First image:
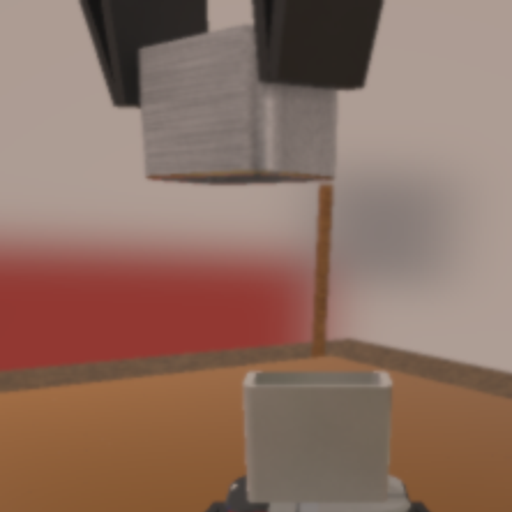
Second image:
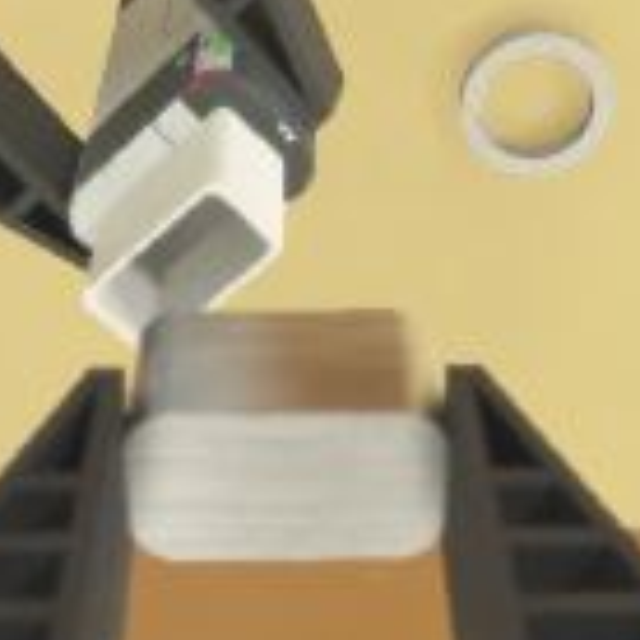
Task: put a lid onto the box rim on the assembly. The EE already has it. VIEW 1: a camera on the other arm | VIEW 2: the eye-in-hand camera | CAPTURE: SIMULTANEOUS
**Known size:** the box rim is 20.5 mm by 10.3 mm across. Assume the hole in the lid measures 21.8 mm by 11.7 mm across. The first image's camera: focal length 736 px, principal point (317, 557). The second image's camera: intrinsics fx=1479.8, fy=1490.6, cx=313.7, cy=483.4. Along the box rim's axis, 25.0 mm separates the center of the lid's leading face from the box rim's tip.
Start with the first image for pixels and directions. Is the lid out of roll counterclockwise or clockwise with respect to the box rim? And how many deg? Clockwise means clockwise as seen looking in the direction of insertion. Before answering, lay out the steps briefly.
Across its leading end, its midline runs from (192, 175) to (279, 183)
Matched to the box rim, that would run from (231, 175) to (243, 183)
So it's rolled about 43° clockwise
Answer: 43° clockwise
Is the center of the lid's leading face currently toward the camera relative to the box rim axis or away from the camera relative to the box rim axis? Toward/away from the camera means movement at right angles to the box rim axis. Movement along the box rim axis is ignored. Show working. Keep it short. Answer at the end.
The first image: leading end at (237, 179), box rim at (317, 378)
The second image: leading end at (286, 381), box rim at (181, 272)
Let g be the gap along the axis, d the offset away from the first image's camera, and s the offset to the right in the first image
s ≈ -10.3 mm
In the first image it looks 25.4 mm out along the axis: 0.98 g + 0.2 d + 0.01 s = 25.4
In the second image it looks 10.0 mm across the axis (right is positive): 0.81 d - 0.58 s = 10.0
Solving: g = 25.0 mm, d = 5.0 mm
Answer: Away
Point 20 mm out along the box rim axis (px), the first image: (317, 222)
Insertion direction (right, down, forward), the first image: [0.00, 0.90, 0.43]
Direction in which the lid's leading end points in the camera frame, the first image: [-0.02, 0.92, 0.40]
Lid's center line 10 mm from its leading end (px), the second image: (286, 455)
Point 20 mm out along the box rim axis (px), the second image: (169, 385)
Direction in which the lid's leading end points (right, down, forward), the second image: [-0.02, -0.65, 0.76]
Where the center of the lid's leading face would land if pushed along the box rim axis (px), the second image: (287, 237)
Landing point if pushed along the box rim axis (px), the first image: (245, 372)
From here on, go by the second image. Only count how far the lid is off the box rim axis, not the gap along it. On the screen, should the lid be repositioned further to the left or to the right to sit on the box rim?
It should be repositioned further to the left.
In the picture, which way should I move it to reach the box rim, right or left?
left
